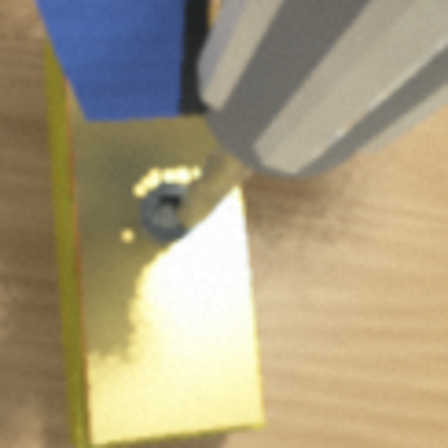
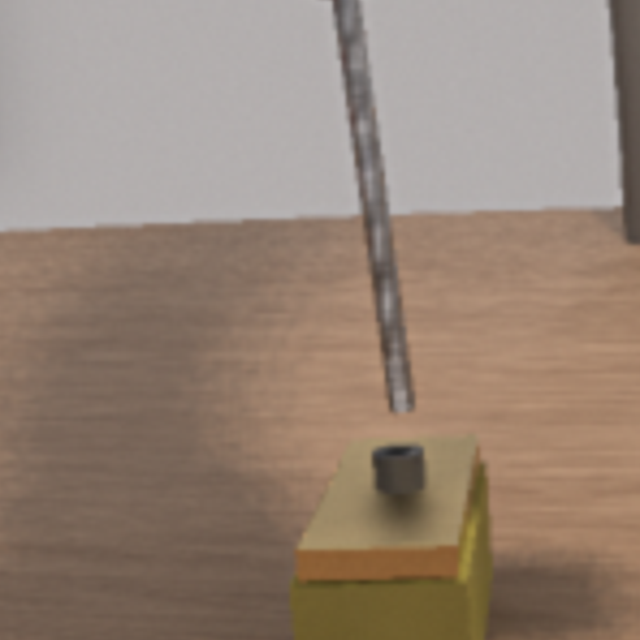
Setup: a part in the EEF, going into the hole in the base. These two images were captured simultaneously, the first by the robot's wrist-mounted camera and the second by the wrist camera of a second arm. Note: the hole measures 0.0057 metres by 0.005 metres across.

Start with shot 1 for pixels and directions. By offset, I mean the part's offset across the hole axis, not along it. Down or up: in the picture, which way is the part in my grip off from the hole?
down
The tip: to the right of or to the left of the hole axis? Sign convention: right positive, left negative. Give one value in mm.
1.8
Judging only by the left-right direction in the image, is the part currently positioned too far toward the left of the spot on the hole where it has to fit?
No
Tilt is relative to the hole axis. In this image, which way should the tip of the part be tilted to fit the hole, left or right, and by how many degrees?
Left, 3.6 degrees
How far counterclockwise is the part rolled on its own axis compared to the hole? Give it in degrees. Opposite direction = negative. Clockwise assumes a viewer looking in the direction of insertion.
0.0
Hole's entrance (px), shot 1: [171, 210]
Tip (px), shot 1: [192, 213]
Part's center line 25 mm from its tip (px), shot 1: [211, 187]
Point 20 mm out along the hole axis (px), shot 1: [192, 191]
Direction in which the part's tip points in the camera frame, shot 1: [-0.14, 0.25, 0.96]
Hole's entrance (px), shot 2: [398, 451]
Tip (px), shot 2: [403, 410]
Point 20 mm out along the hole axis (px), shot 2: [390, 346]
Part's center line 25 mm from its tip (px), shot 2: [384, 277]
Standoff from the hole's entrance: 8.2 mm
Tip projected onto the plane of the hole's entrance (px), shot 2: [406, 452]
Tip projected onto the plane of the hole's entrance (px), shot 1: [183, 219]
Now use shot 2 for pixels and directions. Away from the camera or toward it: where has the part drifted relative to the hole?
Toward it
